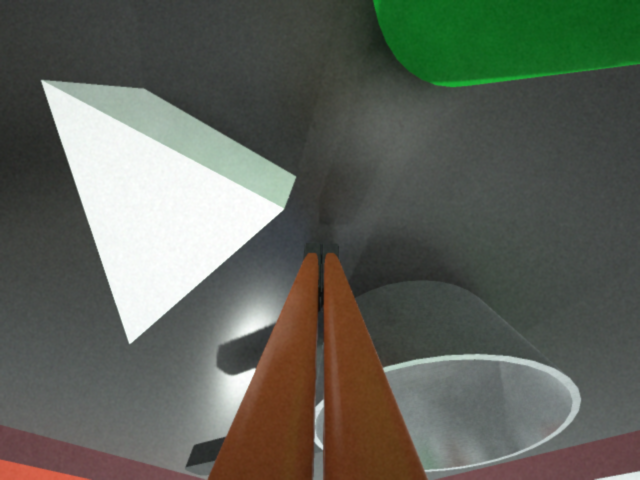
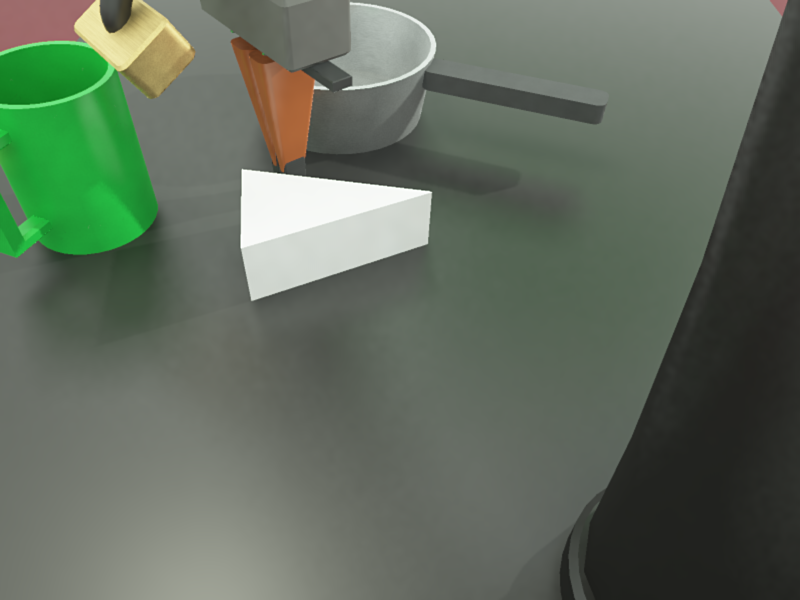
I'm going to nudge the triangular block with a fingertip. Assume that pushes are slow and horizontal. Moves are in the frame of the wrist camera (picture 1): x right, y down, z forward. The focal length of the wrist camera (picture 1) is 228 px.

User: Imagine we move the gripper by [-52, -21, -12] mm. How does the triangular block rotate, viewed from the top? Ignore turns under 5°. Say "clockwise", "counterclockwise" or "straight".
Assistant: counterclockwise
